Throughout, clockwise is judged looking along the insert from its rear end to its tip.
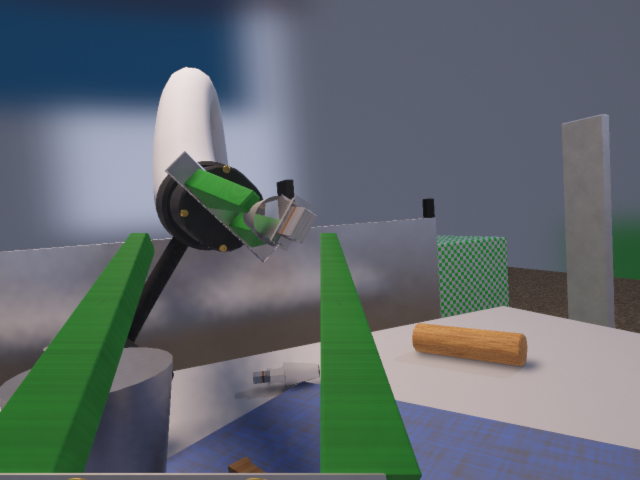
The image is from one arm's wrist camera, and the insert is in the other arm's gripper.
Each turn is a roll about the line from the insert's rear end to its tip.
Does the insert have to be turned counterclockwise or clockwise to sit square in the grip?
Counterclockwise
